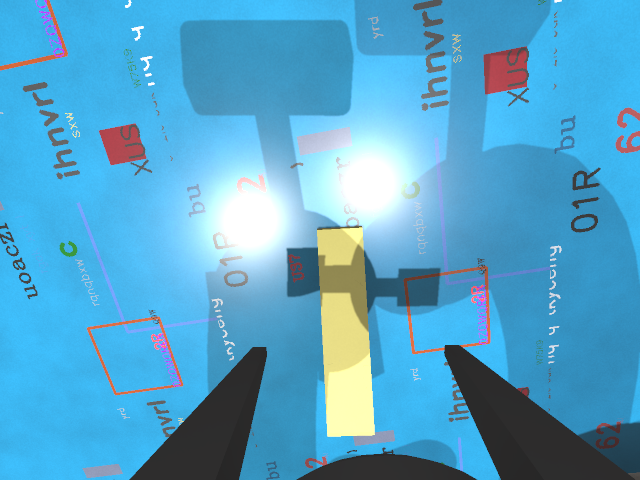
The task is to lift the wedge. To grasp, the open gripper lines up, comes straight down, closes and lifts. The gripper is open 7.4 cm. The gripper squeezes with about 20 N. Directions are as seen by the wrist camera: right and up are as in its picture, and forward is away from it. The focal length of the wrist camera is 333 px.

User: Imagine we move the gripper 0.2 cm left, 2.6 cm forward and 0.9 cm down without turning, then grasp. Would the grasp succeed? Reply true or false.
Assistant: true

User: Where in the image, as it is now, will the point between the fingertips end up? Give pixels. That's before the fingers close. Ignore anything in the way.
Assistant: (345, 351)

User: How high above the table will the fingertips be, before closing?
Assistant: 1.7 cm
